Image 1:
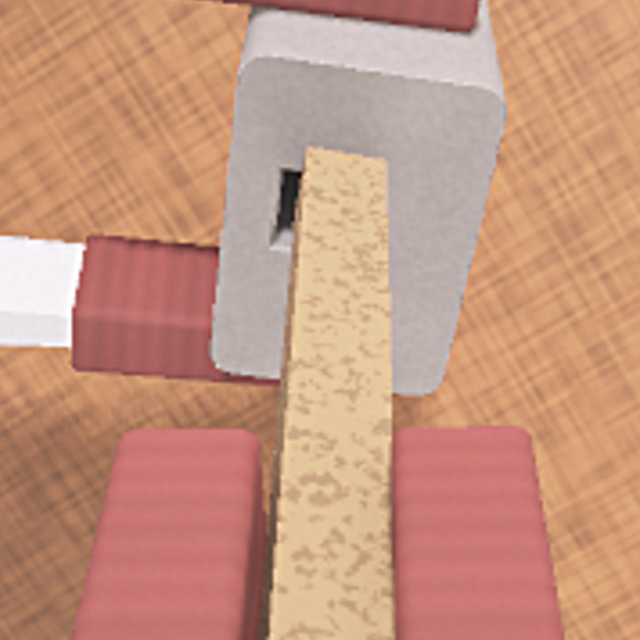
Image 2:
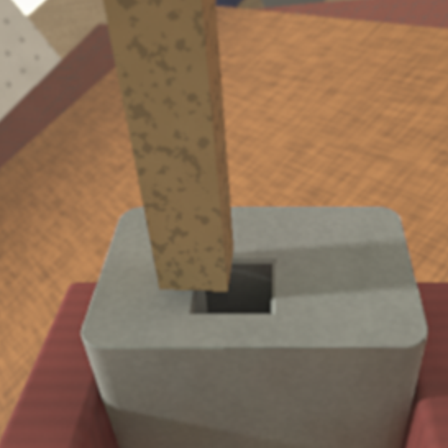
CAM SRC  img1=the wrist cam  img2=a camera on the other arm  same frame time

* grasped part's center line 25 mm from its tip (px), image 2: (168, 42)
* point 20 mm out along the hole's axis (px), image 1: (315, 338)
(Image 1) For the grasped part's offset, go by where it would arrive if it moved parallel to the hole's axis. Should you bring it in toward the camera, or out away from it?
Out away from it
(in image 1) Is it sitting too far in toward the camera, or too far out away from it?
Too far in toward the camera
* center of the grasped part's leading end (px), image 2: (198, 269)
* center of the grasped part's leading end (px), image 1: (339, 187)
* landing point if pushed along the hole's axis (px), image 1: (339, 180)
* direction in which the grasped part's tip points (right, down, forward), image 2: [0.00, 0.74, 0.67]
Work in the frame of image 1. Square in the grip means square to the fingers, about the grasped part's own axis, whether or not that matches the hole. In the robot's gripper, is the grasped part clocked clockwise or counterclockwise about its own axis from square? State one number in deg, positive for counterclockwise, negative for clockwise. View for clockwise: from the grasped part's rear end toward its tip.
-11
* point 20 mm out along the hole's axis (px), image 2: (222, 119)
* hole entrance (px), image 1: (321, 215)
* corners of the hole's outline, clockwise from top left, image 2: (201, 261), (272, 260), (271, 311), (193, 311)
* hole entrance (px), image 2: (234, 285)
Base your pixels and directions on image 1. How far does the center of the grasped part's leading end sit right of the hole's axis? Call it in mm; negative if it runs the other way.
+1.6
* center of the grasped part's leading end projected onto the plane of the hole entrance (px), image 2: (199, 278)
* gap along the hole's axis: 1.4 mm
